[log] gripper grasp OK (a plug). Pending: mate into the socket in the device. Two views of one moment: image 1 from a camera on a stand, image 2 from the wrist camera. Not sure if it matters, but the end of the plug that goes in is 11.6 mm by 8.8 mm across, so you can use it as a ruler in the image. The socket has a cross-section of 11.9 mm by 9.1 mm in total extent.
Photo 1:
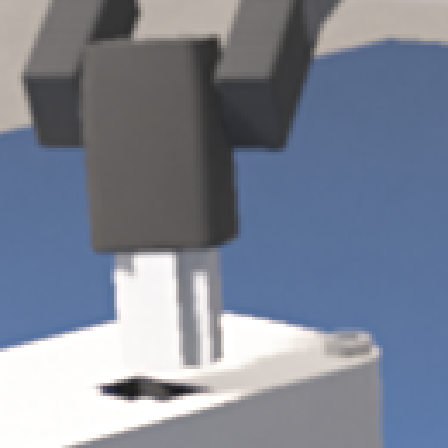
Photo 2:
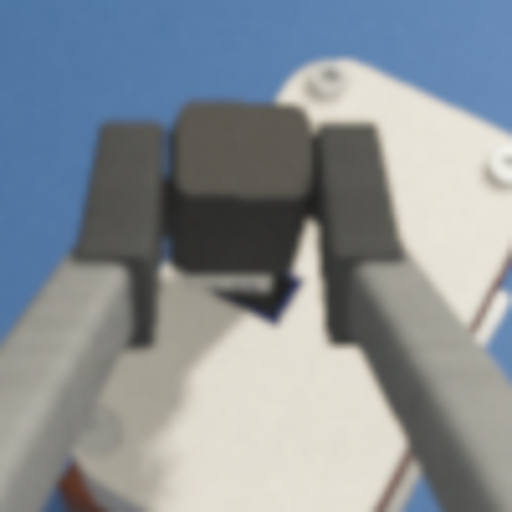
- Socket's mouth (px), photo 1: (150,388)
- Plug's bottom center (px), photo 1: (173,365)
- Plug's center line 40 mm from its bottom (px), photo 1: (152,47)
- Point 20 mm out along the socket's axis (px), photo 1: (145,232)
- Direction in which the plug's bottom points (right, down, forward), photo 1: [0.07, 1.00, 0.02]
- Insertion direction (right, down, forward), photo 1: [0.03, 0.99, 0.13]
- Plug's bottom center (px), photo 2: (226,268)
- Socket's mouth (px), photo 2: (250,281)
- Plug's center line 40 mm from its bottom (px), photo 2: (244,151)
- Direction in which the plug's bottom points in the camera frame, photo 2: [-0.08, 0.41, 0.91]
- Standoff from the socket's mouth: 3.3 mm
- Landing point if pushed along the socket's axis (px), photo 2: (227,277)
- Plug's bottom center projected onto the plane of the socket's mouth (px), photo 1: (174,390)
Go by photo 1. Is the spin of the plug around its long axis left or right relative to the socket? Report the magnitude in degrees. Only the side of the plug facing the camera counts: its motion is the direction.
Right, 30°
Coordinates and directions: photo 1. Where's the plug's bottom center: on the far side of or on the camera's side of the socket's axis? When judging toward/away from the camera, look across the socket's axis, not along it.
Camera's side
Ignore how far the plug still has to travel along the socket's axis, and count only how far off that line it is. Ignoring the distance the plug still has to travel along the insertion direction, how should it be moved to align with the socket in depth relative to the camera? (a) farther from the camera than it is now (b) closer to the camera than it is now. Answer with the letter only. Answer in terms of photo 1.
a
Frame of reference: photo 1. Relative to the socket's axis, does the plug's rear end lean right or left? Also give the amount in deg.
Left, 2°
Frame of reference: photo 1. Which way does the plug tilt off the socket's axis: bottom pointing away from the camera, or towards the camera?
Towards
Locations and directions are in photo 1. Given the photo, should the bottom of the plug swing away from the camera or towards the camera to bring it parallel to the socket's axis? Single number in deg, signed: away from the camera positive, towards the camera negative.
6
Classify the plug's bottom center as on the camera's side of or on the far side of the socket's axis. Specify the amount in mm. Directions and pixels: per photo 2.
Far side, 0.6 mm
